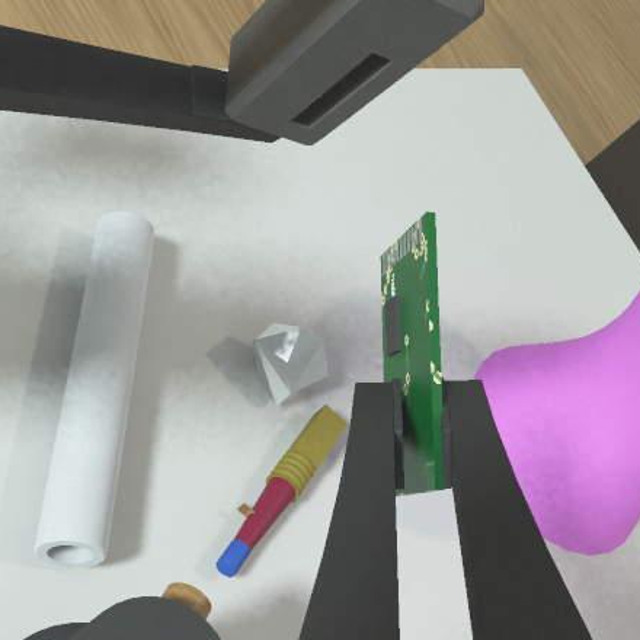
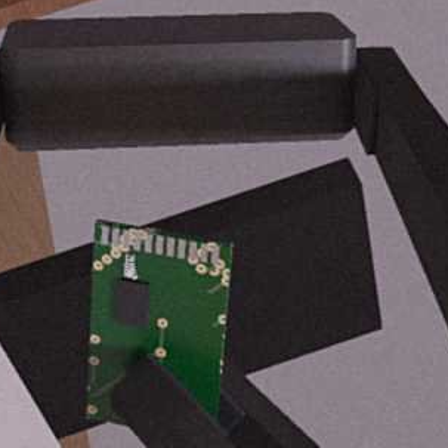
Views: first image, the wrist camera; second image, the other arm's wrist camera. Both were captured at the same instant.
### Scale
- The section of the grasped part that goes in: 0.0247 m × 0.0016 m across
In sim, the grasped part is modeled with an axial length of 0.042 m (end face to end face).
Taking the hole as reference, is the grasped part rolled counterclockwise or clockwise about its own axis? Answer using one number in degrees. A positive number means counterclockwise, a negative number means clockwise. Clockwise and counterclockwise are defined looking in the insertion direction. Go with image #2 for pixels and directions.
+17.5
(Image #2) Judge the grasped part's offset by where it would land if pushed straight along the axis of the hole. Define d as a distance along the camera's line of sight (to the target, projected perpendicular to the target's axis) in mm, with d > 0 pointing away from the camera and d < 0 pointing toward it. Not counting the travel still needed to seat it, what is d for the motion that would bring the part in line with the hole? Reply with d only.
-12.1
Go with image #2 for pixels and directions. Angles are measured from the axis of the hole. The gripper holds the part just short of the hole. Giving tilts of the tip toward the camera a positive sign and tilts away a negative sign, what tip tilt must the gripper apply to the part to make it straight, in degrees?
-5.9°
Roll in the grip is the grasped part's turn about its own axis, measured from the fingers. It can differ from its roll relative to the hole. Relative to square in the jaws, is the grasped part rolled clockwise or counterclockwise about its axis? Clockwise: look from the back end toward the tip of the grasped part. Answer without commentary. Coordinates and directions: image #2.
Clockwise
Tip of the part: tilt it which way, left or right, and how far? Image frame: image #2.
3.9° to the left
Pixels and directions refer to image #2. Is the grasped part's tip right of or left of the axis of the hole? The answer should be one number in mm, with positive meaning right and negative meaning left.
+3.2
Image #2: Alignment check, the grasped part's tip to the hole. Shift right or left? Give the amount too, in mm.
Left, 3.2 mm
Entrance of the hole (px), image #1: (338, 93)
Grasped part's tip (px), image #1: (406, 234)
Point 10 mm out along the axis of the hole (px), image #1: (335, 146)
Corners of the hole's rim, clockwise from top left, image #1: (291, 122), (373, 54), (391, 61), (308, 128)
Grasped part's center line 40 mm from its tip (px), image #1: (413, 480)
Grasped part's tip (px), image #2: (163, 232)
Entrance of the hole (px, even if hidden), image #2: (142, 124)
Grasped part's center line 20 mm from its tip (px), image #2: (156, 329)
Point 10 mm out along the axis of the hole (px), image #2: (143, 183)
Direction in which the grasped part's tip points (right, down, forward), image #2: [0.06, -0.95, -0.30]
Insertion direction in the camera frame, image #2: [-0.01, -0.98, -0.20]
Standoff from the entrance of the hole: 24.0 mm
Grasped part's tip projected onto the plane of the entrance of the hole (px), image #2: (161, 101)
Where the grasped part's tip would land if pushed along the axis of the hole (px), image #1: (409, 106)
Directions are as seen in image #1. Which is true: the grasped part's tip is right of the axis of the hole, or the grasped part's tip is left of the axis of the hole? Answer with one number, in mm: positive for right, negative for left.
+12.1
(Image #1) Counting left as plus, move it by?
12.1 mm
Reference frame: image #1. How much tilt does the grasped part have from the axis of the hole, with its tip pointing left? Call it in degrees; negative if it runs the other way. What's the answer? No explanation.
+3.3
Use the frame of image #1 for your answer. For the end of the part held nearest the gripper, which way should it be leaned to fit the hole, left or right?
left
